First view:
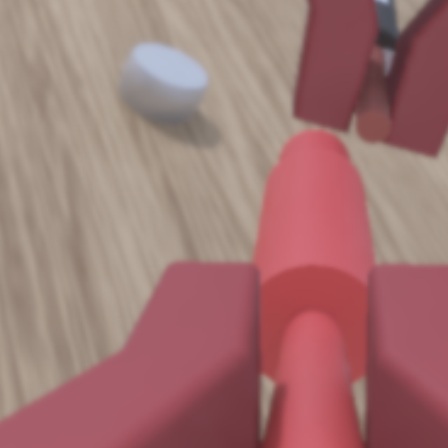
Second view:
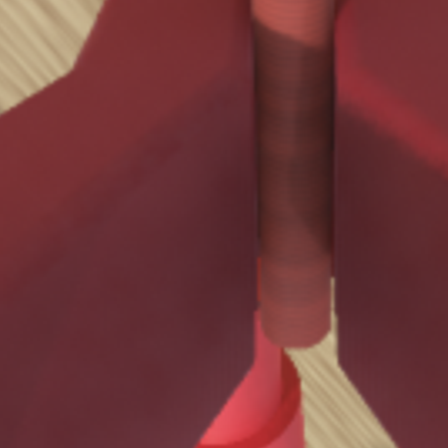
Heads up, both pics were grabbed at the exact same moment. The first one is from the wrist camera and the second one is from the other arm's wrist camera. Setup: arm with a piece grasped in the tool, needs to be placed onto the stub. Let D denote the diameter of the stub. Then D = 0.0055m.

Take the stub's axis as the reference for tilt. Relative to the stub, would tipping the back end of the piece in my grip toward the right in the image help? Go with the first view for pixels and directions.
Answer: No

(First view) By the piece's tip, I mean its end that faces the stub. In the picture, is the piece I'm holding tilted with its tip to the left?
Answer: Yes

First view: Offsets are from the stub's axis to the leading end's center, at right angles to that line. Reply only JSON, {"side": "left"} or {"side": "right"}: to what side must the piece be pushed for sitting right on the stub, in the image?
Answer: {"side": "right"}

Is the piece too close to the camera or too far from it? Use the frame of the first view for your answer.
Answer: Too far

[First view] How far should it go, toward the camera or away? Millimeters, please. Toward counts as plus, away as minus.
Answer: +5.4 mm
